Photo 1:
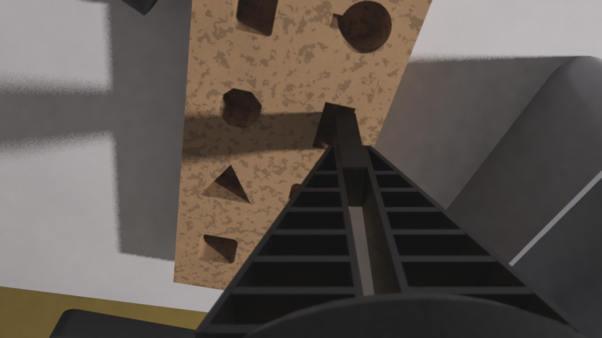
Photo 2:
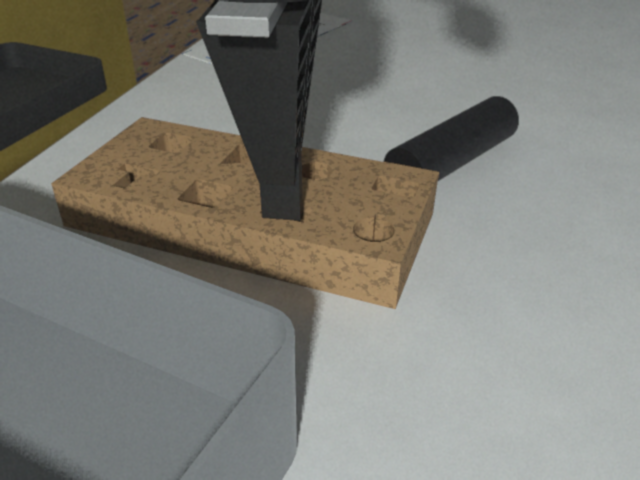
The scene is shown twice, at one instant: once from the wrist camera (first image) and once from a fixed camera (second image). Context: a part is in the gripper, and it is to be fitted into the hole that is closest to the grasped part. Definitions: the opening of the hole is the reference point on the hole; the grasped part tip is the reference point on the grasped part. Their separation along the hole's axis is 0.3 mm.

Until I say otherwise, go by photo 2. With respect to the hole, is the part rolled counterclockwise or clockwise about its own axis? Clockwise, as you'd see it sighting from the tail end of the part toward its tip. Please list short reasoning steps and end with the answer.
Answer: Across its tip, its midline runs from (265, 213) to (300, 216)
Matched to the hole, that would run from (266, 211) to (299, 218)
So it's rolled about 13° counterclockwise
Final answer: counterclockwise
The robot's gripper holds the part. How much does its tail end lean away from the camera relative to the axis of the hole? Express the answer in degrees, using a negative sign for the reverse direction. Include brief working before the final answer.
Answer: Tip at (282, 215)
10 mm back along its center line: (281, 197)
If it were straight, that would be at (282, 197)
The difference has a component of 0.2 px closer to the camera
At about 1.17 px/mm, that's 0.2 / 1.17 = 0.2 mm
Its tail end leans asin(0.2 / 10) = 1° that way, so its tip points farther from the camera
Final answer: -1
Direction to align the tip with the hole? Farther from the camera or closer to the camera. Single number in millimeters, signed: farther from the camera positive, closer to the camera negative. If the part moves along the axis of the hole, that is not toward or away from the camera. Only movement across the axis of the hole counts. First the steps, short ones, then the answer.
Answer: Photo 2: tip at (282, 215), hole at (286, 210)
Photo 1: tip at (343, 130), hole at (333, 128)
Let g be the gap along the axis, d the offset away from photo 2's camera, and s the offset to the right in photo 2
s ≈ -1.9 mm
In photo 2 it looks -2.1 mm out along the axis: 0.83 g + 0.56 d = -2.1
In photo 1 it looks 4.3 mm across the axis (right is positive): -1.0 d - 0.07 s = 4.3
Solving: g = 0.3 mm, d = -4.2 mm
Final answer: 4.2
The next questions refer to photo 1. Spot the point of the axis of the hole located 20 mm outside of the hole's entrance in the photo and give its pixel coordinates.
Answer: (335, 154)
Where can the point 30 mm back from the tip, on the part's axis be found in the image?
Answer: (350, 173)
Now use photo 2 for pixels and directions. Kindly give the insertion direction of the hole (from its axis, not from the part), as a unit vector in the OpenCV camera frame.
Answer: [-0.01, 0.80, 0.60]
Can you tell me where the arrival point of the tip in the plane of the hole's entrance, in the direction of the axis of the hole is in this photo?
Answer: (282, 215)
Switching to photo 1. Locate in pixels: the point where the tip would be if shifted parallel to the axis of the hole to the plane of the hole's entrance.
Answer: (343, 130)
